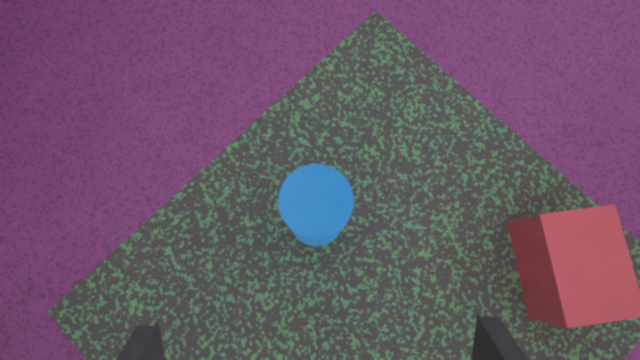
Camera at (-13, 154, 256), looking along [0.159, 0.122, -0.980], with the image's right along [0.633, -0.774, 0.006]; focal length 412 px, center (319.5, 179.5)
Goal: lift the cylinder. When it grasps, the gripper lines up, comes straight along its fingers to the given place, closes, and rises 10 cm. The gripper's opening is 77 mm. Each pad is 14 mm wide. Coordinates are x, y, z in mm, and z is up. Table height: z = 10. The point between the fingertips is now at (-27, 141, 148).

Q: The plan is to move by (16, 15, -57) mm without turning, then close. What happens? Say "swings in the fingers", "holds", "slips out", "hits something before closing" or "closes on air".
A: closes on air
